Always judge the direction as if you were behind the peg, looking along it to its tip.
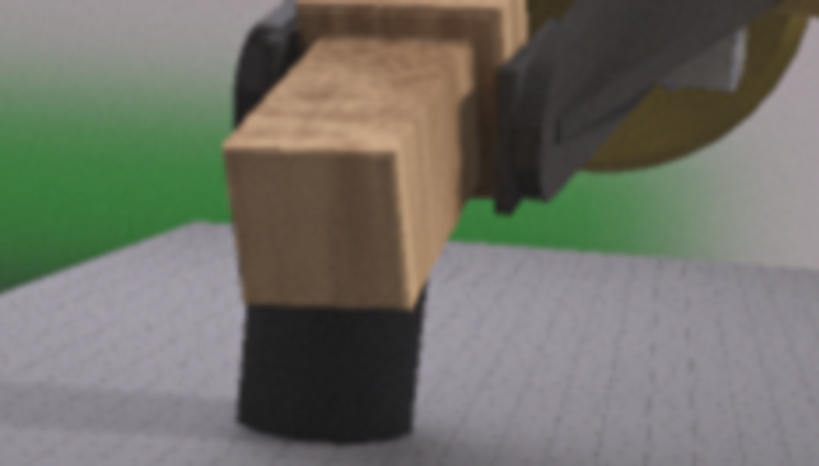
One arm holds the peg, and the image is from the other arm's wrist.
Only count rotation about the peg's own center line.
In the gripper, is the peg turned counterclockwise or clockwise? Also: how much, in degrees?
clockwise, 4°

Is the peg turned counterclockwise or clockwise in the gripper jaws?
clockwise
